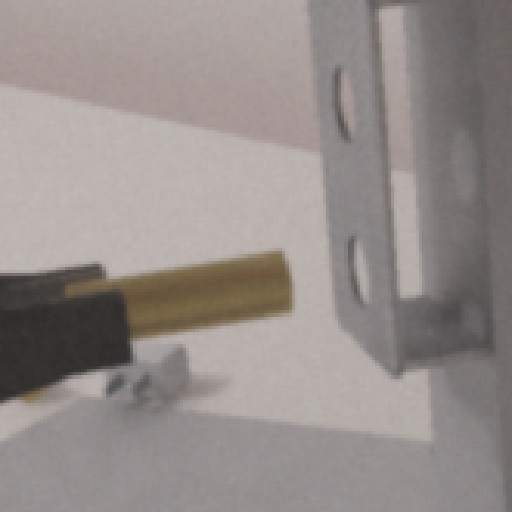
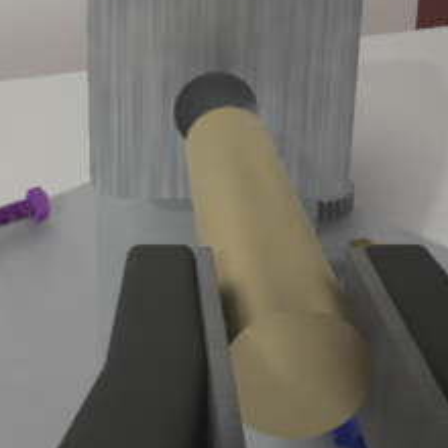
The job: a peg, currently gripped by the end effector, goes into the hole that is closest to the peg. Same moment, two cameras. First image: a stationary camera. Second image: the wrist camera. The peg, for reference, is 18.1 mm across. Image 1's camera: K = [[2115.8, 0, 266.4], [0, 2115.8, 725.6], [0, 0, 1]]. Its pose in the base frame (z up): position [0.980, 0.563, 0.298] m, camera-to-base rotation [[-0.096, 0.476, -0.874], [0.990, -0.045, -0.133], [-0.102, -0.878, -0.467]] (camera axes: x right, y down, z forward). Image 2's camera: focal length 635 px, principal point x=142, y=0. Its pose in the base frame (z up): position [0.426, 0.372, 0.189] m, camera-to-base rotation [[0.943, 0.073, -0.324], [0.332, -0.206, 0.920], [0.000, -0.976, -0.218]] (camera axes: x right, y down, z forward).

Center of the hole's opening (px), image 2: x=216, y=112
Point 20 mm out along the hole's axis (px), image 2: x=226, y=149
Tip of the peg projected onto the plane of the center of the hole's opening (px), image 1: x=357, y=269
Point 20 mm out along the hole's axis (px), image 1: x=289, y=284
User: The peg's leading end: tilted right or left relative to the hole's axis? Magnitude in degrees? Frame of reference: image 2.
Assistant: 0 degrees
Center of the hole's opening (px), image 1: x=357, y=273
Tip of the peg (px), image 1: x=285, y=282
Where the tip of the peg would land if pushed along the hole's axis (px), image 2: x=216, y=108
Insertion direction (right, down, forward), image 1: [0.97, -0.20, 0.16]
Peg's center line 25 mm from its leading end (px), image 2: x=247, y=211
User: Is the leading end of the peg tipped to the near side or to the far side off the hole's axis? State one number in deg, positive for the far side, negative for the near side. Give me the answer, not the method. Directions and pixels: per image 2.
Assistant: 0
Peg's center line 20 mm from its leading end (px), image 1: x=216, y=293
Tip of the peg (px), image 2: x=227, y=147
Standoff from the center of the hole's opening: 21 mm
